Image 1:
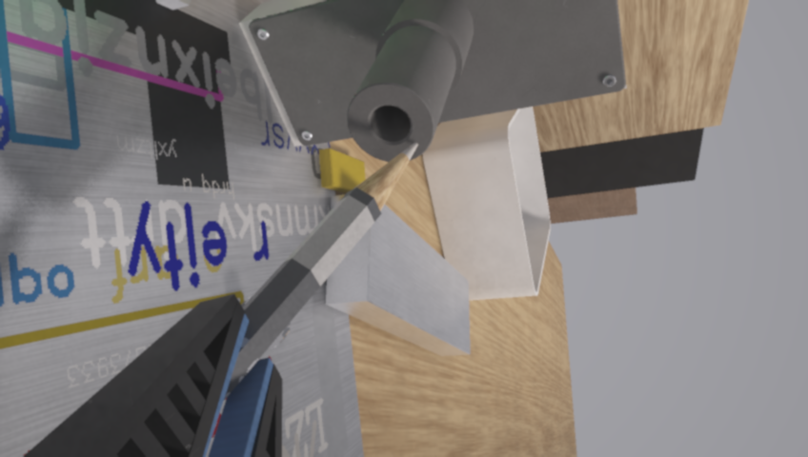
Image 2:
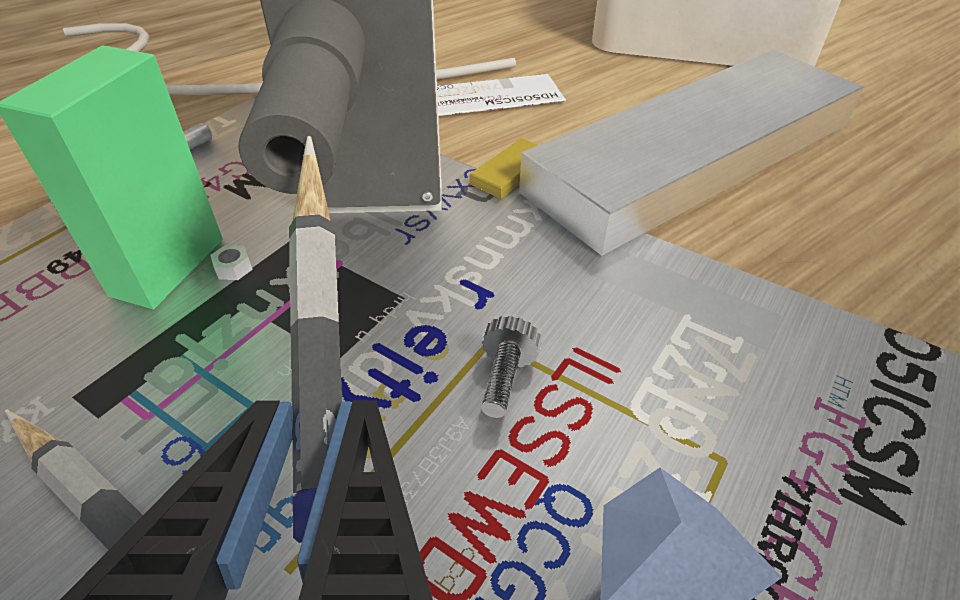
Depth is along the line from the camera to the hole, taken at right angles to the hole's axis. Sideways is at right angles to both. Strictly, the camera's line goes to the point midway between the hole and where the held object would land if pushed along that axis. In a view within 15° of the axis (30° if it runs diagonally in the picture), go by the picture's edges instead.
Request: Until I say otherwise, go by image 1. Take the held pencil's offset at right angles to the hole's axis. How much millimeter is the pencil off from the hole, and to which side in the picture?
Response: 9 mm to the right

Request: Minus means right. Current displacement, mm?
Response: -9 mm

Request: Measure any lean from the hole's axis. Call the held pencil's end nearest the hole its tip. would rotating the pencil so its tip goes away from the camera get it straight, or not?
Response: yes

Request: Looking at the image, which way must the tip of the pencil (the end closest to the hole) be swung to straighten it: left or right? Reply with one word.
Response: left

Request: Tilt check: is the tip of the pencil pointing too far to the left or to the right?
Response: right

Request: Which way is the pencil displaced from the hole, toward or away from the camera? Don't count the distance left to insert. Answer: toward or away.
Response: away
